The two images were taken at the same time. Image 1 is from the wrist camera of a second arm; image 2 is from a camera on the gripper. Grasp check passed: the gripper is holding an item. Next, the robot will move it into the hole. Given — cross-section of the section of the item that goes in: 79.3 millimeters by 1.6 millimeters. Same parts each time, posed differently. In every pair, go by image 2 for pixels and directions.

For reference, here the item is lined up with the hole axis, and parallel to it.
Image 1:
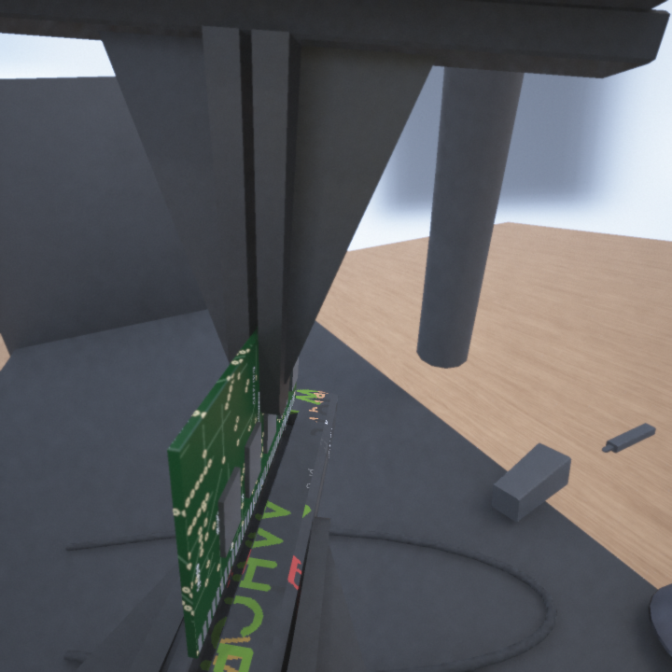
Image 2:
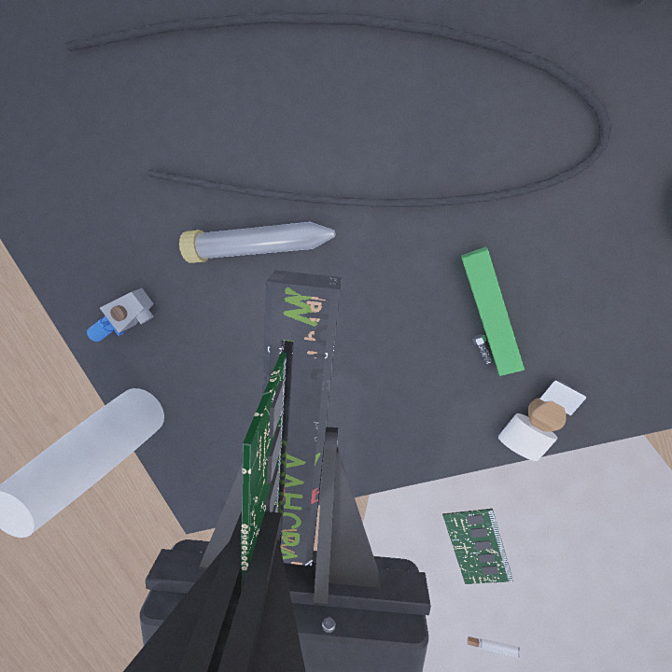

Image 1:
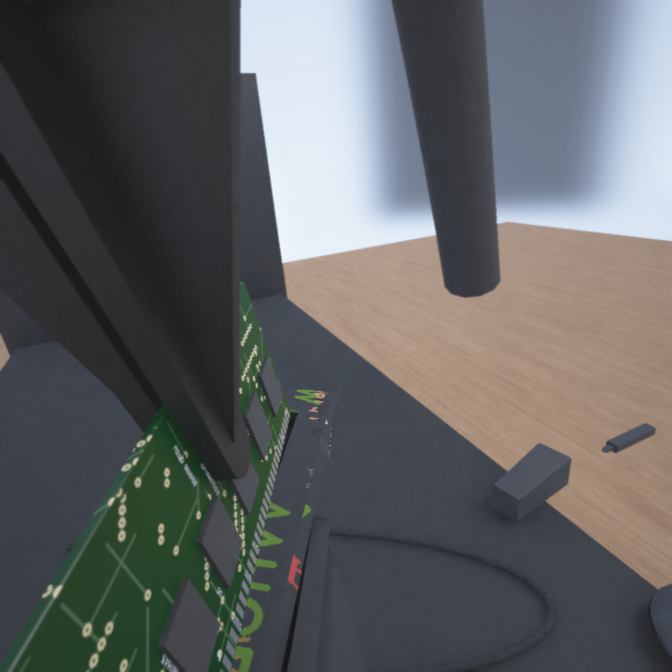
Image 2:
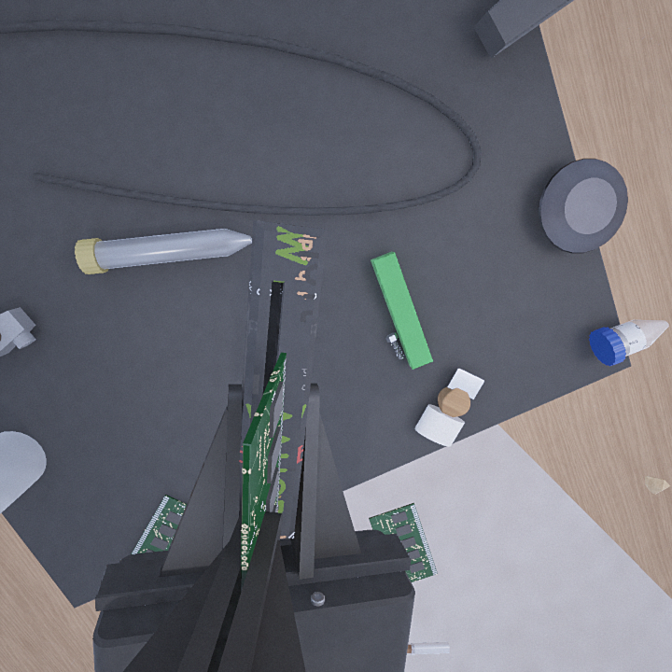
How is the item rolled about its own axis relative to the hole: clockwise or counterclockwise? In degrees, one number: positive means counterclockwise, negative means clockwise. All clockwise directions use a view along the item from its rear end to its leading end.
+2
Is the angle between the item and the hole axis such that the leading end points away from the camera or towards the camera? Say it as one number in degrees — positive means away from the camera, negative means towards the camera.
-4
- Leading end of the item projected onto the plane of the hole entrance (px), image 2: [275, 456]

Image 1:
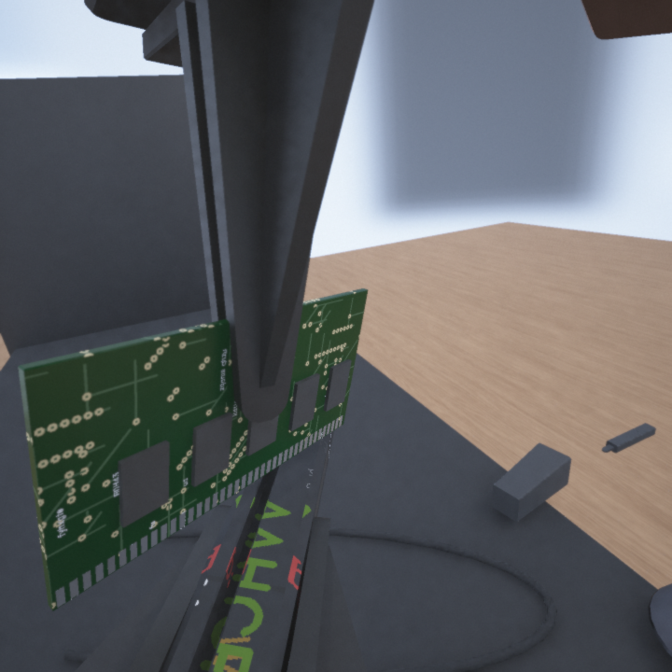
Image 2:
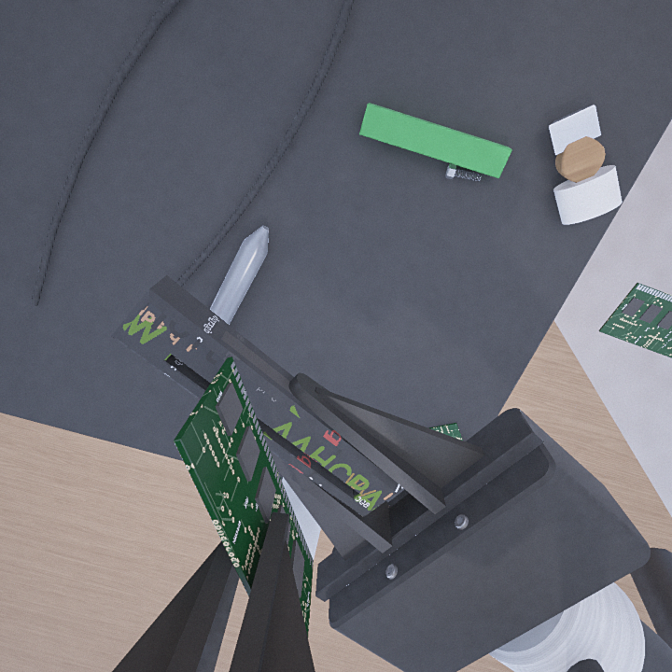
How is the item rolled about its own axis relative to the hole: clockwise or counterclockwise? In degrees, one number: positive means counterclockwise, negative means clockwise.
-30
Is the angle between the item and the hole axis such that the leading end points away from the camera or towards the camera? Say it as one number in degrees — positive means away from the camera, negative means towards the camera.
+5
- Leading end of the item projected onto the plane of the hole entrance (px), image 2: [278, 448]

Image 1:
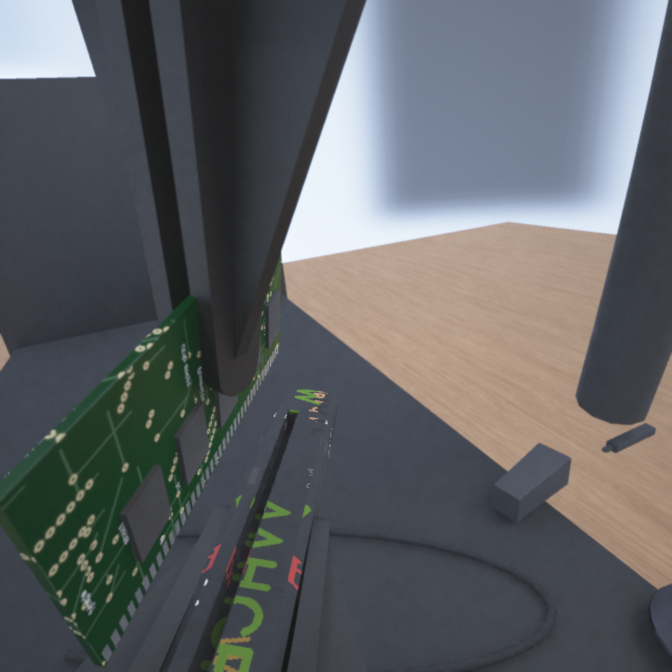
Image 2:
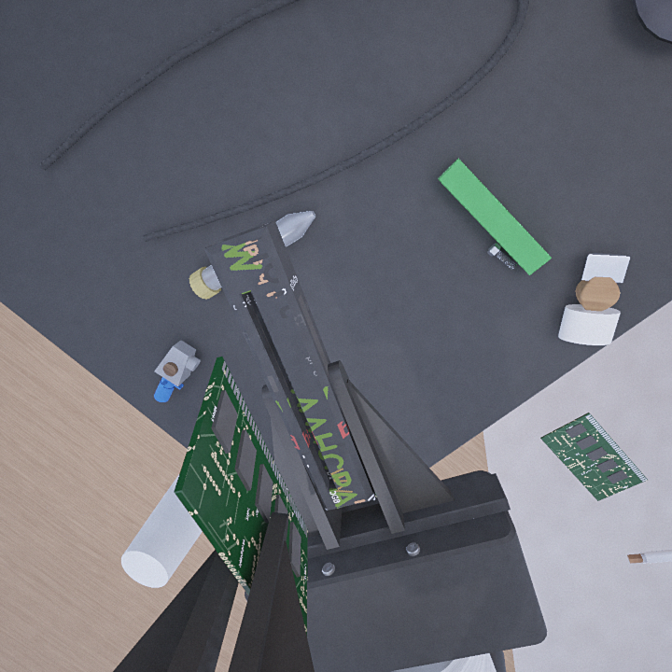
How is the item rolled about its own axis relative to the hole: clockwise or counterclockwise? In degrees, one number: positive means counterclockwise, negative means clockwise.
-5
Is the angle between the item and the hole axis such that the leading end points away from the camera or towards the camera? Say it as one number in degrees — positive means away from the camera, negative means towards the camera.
-8
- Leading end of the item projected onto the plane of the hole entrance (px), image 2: [279, 422]
